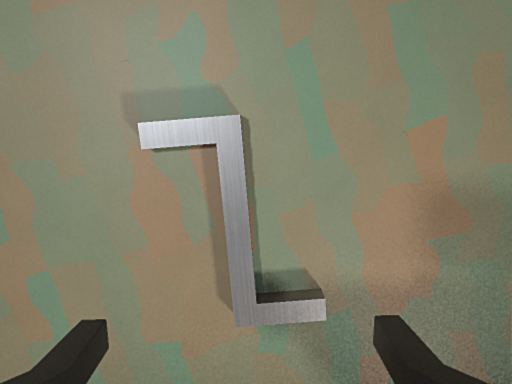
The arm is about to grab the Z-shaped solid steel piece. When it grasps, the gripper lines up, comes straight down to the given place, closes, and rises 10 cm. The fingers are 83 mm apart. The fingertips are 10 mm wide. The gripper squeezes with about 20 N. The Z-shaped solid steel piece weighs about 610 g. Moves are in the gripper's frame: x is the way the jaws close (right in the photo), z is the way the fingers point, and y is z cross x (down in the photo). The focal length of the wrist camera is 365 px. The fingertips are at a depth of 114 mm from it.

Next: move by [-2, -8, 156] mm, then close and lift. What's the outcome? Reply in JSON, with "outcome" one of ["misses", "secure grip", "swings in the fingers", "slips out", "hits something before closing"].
{"outcome": "secure grip"}

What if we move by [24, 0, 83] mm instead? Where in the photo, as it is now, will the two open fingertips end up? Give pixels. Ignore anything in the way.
[212, 244] and [366, 242]

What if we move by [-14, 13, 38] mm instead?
[111, 311] and [308, 309]

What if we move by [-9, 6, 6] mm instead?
[90, 340] and [340, 336]

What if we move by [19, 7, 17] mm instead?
[181, 324] and [410, 321]
